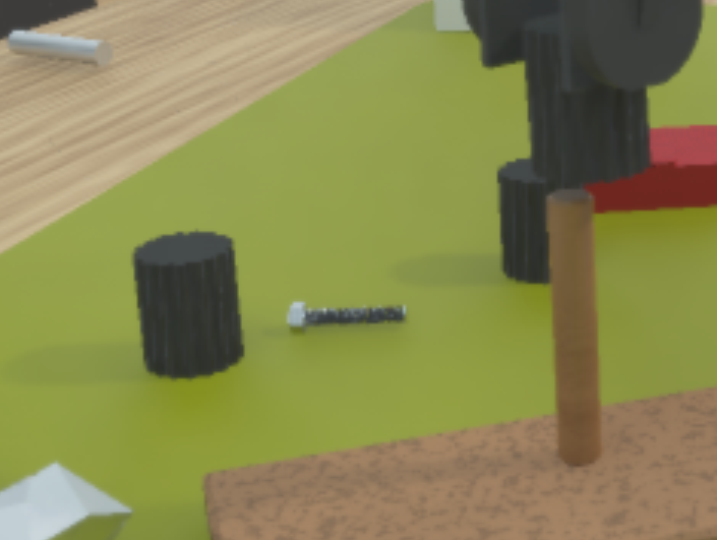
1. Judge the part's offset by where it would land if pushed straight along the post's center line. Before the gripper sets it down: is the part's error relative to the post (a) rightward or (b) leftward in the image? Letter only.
a

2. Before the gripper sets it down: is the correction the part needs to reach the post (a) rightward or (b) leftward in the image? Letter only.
b
